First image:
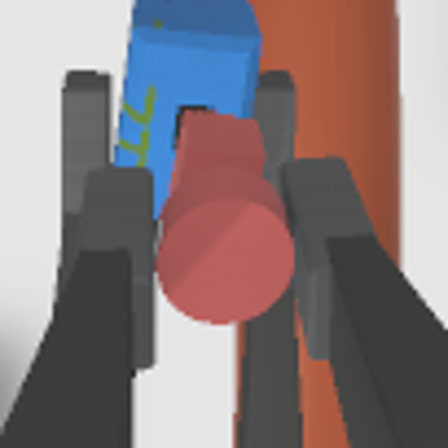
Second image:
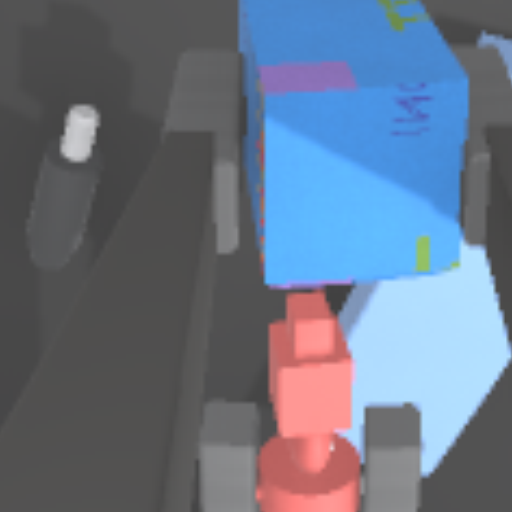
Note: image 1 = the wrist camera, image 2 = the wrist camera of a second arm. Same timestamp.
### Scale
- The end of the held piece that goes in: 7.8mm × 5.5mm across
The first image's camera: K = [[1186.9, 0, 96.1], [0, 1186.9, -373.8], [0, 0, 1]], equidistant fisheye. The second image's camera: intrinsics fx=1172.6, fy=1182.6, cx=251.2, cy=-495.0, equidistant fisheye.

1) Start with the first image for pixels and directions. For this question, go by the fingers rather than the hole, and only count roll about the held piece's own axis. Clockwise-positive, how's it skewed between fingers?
+11.7°
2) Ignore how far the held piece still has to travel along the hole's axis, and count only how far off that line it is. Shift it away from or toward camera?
Away
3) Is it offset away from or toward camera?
Toward
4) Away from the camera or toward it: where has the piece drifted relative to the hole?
Toward it
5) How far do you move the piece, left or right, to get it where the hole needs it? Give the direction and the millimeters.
2.6 mm left
